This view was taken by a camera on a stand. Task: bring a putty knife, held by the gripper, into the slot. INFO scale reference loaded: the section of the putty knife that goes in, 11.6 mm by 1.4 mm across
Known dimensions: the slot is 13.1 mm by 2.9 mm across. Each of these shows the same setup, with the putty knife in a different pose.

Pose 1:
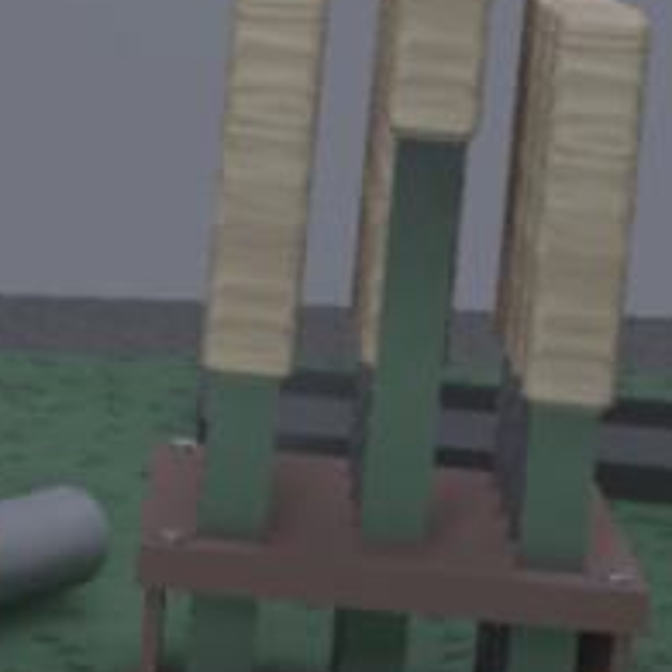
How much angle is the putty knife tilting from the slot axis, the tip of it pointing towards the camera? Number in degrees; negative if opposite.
0
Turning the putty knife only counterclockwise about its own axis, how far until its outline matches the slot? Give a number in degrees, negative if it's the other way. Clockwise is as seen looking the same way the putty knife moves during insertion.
0
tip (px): (391, 539)
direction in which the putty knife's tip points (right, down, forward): [-0.09, 1.00, 0.03]

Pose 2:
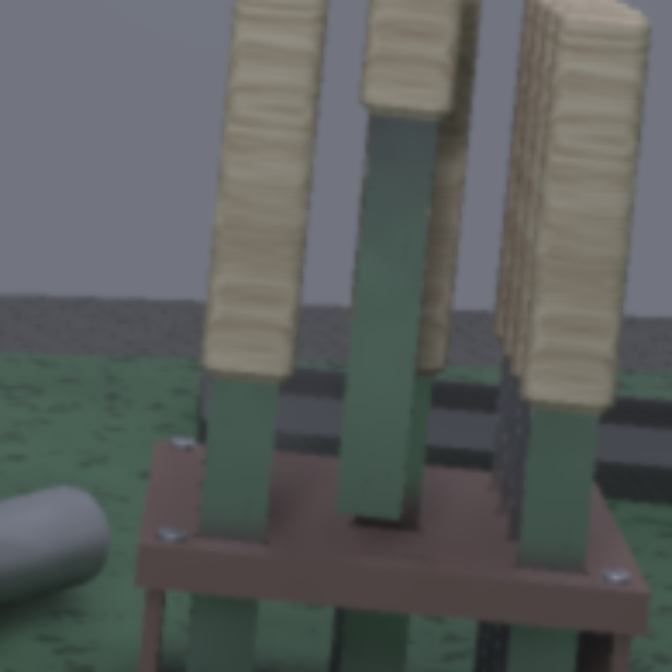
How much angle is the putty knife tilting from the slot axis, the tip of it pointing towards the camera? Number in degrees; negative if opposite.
0
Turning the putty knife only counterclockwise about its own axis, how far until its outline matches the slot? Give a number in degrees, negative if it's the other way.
8
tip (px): (367, 516)
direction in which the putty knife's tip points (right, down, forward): [-0.09, 1.00, 0.03]

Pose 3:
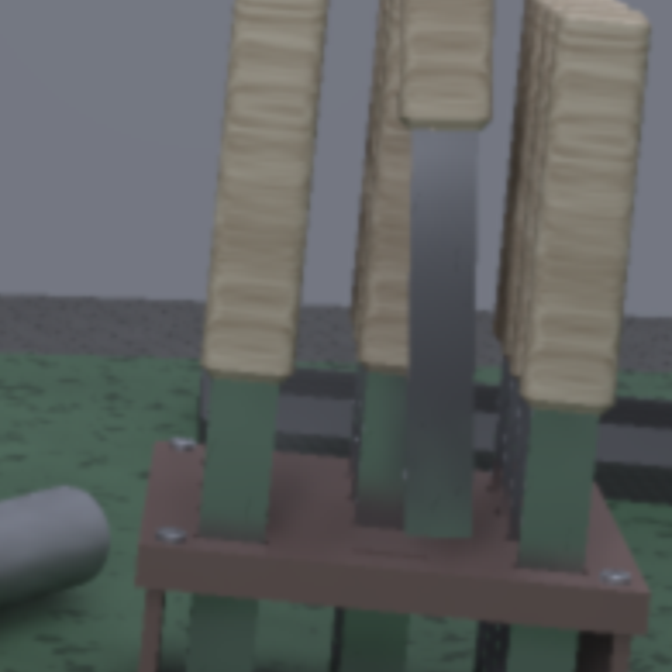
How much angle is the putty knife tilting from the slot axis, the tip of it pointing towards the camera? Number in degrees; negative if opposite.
6
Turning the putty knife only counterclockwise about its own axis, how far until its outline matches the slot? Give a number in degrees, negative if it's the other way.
2
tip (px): (438, 536)
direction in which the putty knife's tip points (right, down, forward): [-0.02, 1.00, -0.07]
